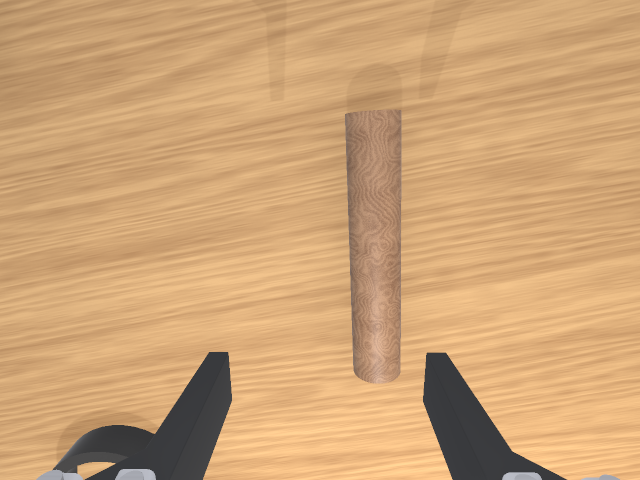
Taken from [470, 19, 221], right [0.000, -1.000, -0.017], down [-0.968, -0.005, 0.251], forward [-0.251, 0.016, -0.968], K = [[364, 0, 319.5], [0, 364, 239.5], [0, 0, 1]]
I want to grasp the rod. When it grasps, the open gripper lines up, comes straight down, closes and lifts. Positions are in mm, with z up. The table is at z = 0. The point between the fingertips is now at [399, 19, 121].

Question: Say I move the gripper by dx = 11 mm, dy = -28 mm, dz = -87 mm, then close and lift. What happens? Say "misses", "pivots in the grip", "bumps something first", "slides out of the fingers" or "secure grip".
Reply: misses
